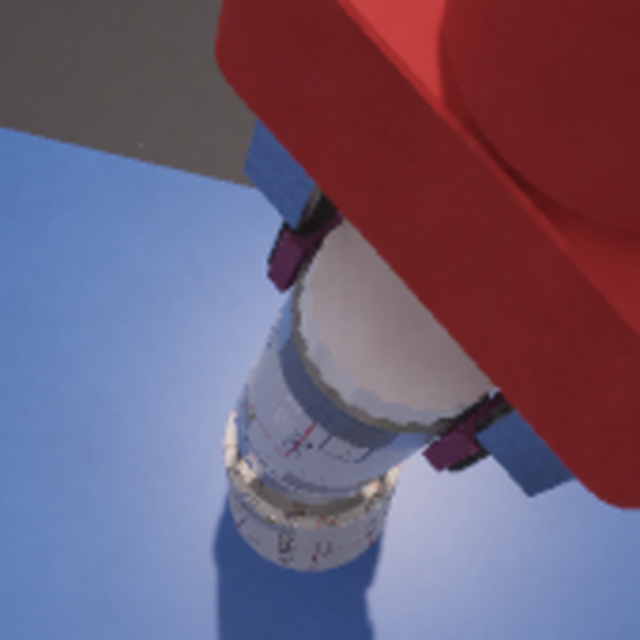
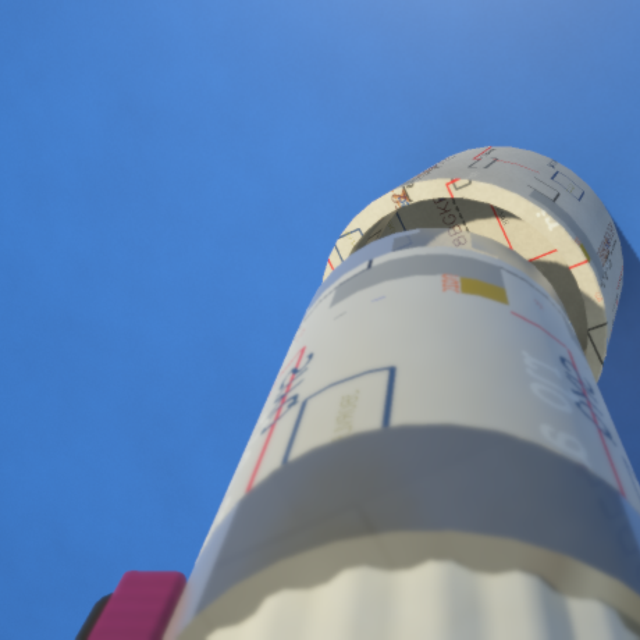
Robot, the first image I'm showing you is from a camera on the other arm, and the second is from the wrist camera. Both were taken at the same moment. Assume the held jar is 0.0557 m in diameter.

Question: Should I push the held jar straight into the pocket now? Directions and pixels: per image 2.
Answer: Not yet. Tilt the held jar's rear end 16° left, pivoting on its leading end. Shift the held jar 1.3 mm up in the image. Then slide it straight in.
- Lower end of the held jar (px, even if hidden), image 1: x=312, y=426
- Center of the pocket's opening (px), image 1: x=313, y=444
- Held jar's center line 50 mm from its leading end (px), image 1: x=350, y=382
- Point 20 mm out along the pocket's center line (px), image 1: x=315, y=418
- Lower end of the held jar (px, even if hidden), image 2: x=435, y=357
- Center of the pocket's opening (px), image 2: x=456, y=324
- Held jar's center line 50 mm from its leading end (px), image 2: x=434, y=496
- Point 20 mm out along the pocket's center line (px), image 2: x=430, y=359
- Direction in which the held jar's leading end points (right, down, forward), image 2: [0.02, -0.25, 0.97]
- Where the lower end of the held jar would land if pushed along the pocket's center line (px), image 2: x=456, y=330
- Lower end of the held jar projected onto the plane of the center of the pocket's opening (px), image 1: x=310, y=446

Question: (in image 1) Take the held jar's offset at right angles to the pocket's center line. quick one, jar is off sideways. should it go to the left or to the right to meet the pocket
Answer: to the right

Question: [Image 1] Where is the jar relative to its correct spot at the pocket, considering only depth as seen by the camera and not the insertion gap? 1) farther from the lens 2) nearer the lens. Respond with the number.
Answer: 2

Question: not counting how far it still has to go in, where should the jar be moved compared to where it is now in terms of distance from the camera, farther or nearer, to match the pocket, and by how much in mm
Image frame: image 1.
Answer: farther, 1.0 mm
